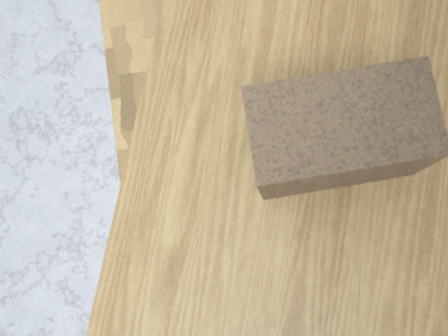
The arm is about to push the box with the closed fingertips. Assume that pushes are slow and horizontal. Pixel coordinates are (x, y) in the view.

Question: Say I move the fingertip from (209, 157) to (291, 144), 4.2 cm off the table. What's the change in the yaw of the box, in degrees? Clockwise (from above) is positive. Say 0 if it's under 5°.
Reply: 0
